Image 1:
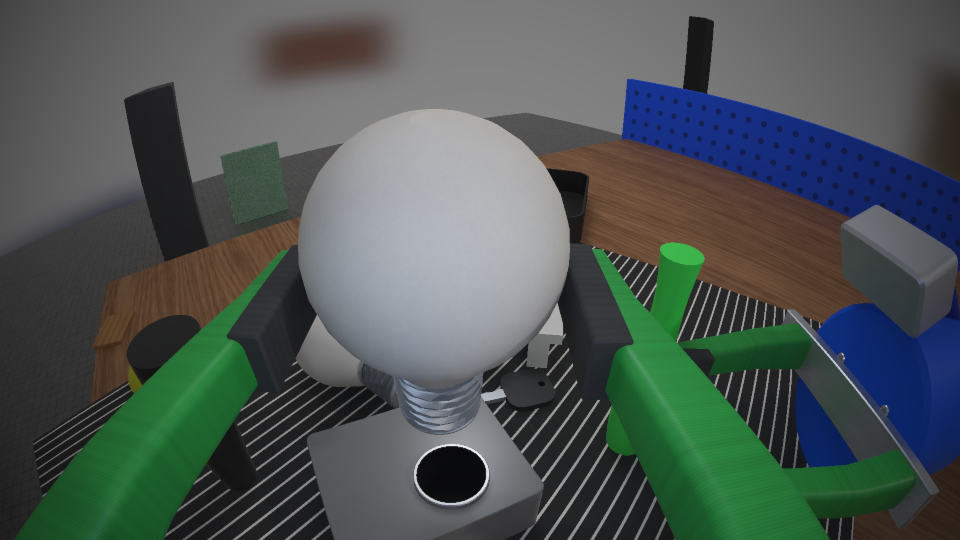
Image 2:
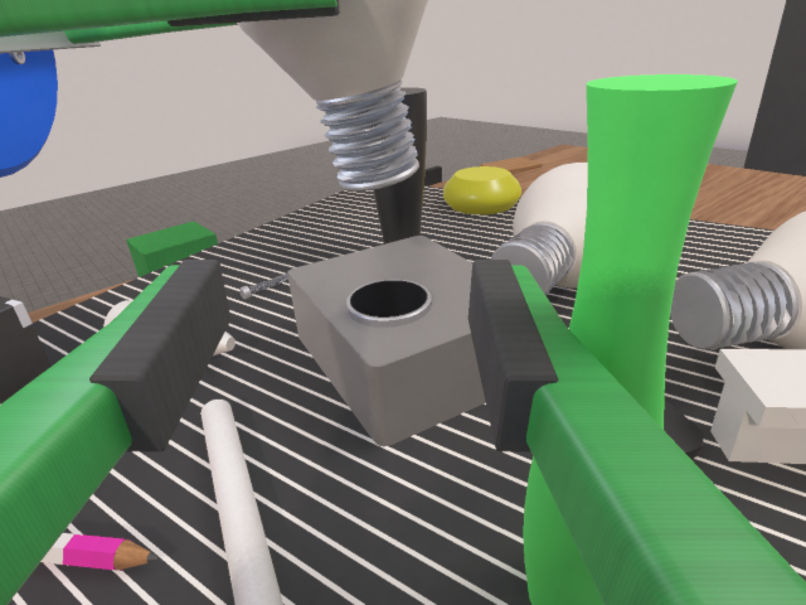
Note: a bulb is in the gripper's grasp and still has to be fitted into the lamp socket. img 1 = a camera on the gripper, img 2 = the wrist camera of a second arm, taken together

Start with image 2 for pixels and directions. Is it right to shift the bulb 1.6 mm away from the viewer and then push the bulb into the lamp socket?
No. That move goes the wrong way. Swing the bulb's top 9° to the right and 2° away from the viewer, pivoting on its leading end. Move the bulb 1.6 mm toward the viewer. Then guide it straight in.
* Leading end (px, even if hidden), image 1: (439, 401)
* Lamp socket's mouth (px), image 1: (451, 473)
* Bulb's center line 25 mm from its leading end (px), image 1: (437, 350)
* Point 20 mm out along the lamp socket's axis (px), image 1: (448, 442)
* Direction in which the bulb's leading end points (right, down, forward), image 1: [-0.04, 0.77, 0.64]
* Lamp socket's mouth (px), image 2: (388, 297)
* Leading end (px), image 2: (379, 175)
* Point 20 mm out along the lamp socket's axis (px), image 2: (384, 243)
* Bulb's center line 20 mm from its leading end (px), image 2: (363, 109)
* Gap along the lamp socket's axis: 41.5 mm
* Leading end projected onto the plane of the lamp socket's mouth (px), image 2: (388, 295)
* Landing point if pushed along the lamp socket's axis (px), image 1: (446, 472)
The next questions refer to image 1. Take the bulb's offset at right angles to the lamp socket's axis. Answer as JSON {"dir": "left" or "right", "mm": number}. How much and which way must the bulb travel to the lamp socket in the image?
{"dir": "right", "mm": 1.6}
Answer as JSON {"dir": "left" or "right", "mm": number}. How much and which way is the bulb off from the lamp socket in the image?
{"dir": "left", "mm": 1.6}
